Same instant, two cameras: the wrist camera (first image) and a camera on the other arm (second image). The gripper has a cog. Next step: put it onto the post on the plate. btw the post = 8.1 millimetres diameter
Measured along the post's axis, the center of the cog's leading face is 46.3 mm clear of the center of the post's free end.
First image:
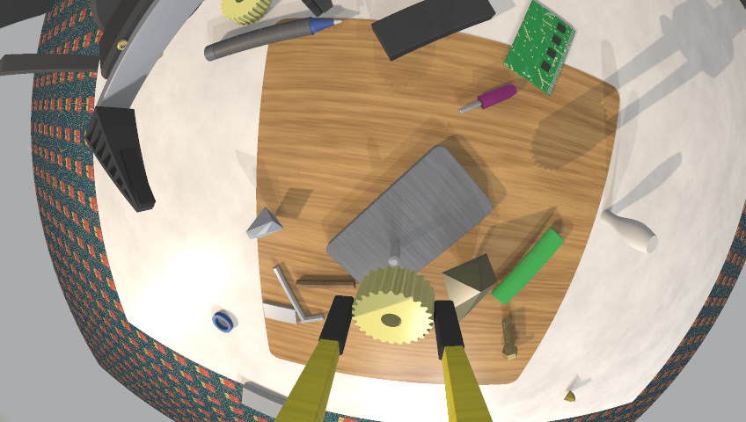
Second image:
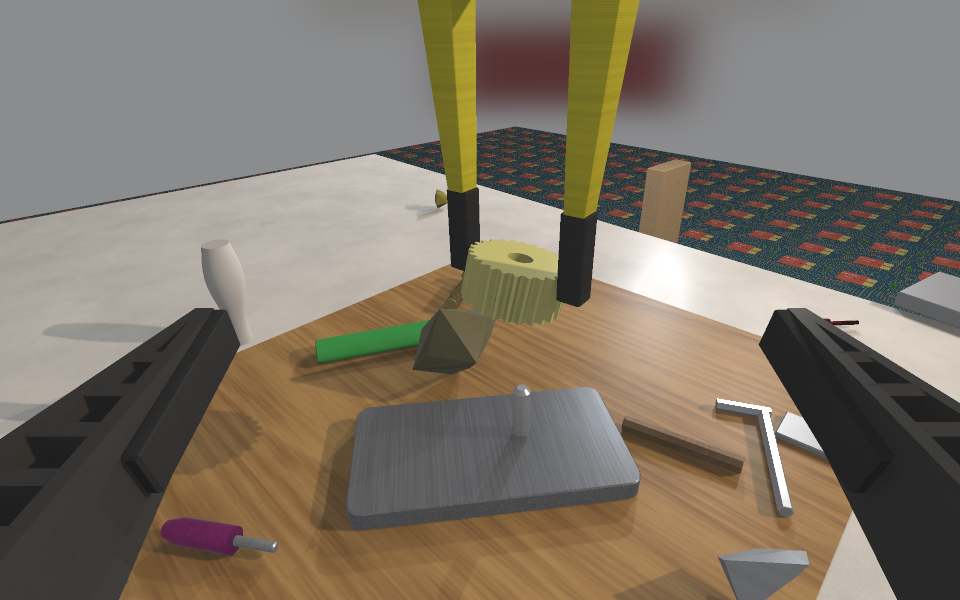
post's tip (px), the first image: (394,262)
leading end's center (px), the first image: (396,294)
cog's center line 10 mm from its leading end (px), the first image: (394,307)
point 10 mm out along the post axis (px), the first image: (393,269)
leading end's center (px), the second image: (510,300)
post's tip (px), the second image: (521,387)
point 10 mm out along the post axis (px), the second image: (522,369)
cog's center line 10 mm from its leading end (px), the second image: (515,278)
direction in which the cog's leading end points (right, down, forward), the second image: [-0.17, 0.89, 0.42]
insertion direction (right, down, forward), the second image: [0.02, 0.88, 0.47]
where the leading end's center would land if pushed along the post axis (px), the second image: (509,391)
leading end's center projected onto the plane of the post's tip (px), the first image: (398,255)
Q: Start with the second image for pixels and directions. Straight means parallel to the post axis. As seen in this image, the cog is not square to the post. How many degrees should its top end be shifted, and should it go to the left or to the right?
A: 11 degrees, to the left
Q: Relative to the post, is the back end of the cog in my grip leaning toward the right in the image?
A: Yes
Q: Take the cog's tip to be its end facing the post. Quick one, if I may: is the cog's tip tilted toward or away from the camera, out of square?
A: Toward
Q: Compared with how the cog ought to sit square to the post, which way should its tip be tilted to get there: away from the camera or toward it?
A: Away from the camera
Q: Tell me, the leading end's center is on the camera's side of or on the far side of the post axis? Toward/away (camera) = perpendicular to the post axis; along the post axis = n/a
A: camera's side
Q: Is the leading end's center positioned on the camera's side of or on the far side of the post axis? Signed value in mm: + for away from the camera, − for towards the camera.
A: -3.2
